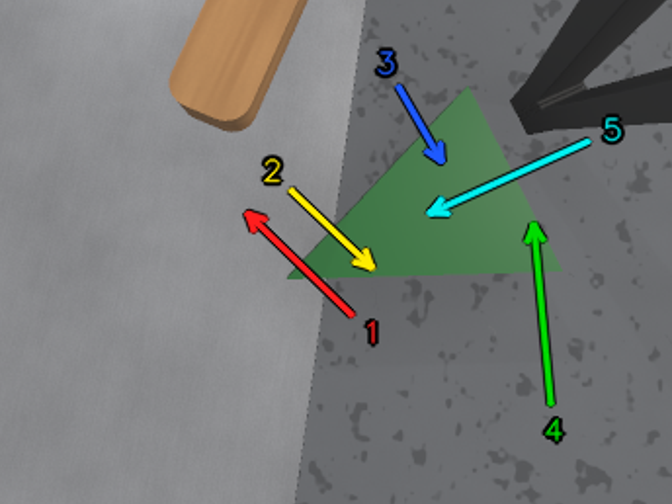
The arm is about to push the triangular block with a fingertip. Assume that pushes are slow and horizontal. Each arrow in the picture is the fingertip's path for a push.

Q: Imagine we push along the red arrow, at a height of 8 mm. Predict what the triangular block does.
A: It slides, and turns clockwise by about 25° (seen from above).
